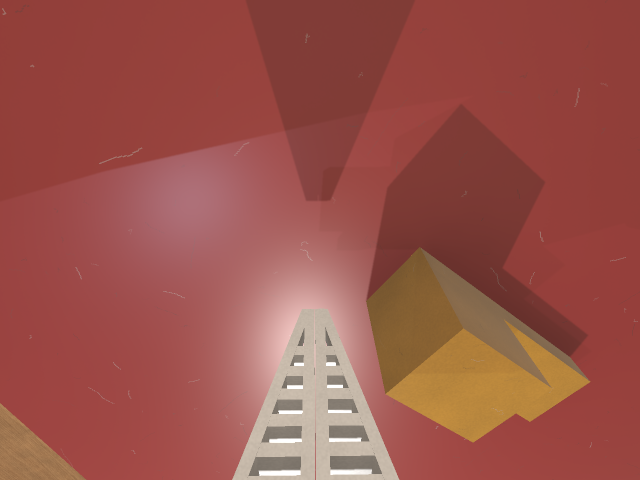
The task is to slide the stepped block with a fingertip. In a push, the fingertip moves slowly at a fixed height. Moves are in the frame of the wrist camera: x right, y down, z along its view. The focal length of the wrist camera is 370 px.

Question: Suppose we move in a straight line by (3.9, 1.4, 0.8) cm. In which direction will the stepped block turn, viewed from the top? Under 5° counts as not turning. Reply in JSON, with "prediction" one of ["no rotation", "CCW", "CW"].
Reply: {"prediction": "no rotation"}

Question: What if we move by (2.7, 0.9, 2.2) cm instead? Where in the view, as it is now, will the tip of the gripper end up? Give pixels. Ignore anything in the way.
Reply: (381, 325)

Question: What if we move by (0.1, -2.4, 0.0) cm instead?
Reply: (317, 247)

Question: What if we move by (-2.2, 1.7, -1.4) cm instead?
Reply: (246, 374)

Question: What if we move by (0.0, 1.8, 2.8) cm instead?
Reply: (315, 341)

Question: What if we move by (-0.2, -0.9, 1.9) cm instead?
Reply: (310, 283)

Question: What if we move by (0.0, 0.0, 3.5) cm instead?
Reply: (315, 298)

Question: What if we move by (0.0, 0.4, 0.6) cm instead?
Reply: (315, 321)
